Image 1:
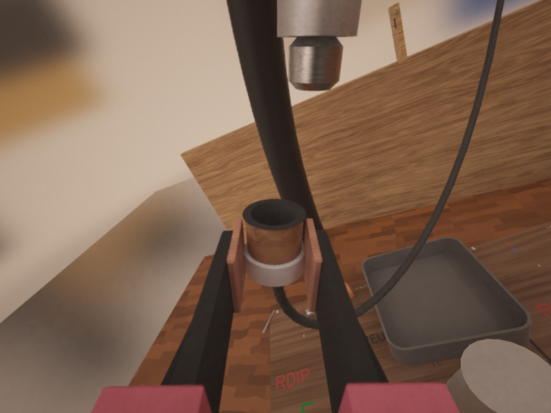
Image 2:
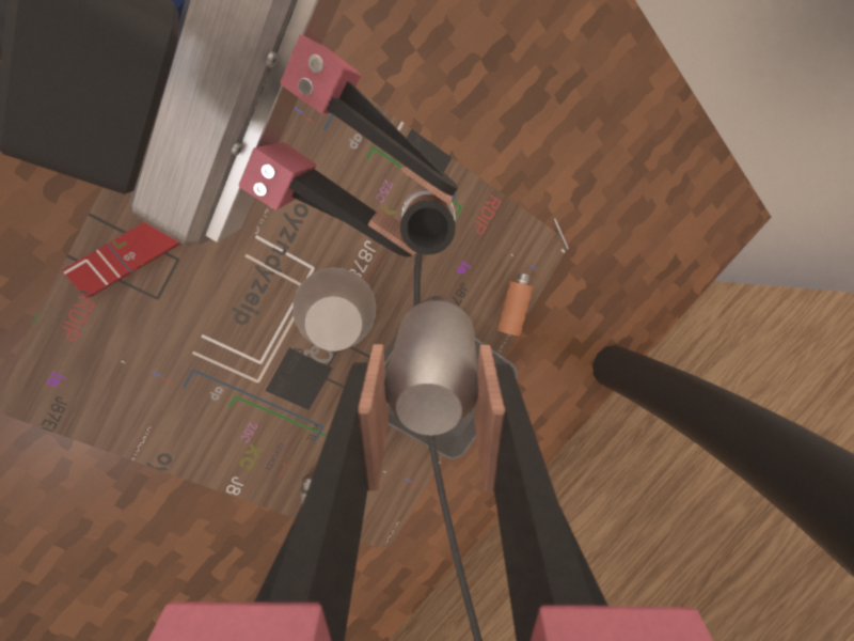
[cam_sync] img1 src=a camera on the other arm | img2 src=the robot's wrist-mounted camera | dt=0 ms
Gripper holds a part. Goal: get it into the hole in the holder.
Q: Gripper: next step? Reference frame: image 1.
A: Tilt the part's tail end 4° away from the camera, pivoting on its tip. Shift the part 12 mm left and 15 mm towards the camera. Then guide it straight in.
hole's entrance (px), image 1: x=274, y=213
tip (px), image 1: x=312, y=88
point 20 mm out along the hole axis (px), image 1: x=274, y=157
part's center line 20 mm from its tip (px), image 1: x=318, y=11
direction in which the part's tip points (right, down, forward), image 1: [0.00, 0.84, 0.55]
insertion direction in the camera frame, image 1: [0.00, 0.88, 0.48]
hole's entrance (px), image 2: x=427, y=228
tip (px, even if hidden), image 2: x=438, y=315
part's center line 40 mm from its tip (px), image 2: x=431, y=385
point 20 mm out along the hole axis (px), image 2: x=427, y=244
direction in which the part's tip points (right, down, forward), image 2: [0.07, -0.47, 0.88]
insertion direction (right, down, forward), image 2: [0.01, -0.51, 0.86]
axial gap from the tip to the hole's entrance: 39 mm
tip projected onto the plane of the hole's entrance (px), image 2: x=437, y=271
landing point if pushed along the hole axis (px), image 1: x=306, y=196
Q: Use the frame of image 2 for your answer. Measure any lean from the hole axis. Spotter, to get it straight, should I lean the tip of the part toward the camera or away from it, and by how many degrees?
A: Toward the camera, 3°
